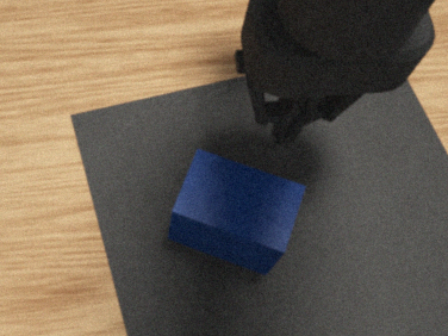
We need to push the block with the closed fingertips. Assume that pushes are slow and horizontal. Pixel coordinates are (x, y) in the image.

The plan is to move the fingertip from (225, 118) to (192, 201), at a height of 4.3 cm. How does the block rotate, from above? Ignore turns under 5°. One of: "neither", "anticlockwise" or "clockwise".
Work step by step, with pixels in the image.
In the image, it goes mostly down.
The center of mass is at (232, 214). Projected to the push's height, it's at (237, 202).
The push's line passes left of the center of mass.
Pushing down, left of the center of mass, turns it counterclockwise.
Answer: anticlockwise
